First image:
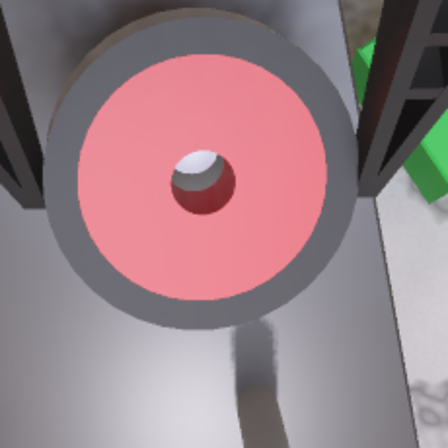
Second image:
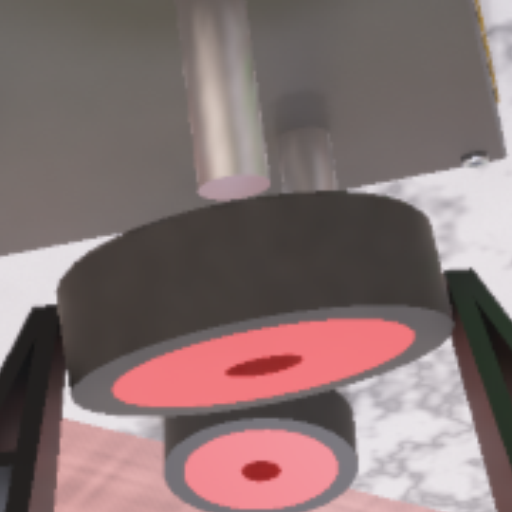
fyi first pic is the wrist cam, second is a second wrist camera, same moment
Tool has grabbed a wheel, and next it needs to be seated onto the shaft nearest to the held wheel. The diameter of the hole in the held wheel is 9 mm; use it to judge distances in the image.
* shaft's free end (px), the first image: (191, 146)
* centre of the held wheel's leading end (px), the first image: (194, 161)
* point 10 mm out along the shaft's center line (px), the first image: (194, 162)
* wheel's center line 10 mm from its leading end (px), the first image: (201, 178)
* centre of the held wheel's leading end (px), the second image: (244, 258)
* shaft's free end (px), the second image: (234, 187)
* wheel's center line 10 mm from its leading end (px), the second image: (259, 342)
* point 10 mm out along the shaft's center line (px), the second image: (244, 269)
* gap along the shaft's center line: 8.7 mm
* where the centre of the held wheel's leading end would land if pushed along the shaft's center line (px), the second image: (235, 188)
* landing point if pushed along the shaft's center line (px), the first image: (191, 148)

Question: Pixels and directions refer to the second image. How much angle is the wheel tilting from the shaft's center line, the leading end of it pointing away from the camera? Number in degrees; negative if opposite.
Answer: 0

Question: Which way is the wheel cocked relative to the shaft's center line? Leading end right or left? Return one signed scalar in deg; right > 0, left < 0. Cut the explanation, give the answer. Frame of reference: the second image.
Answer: -3
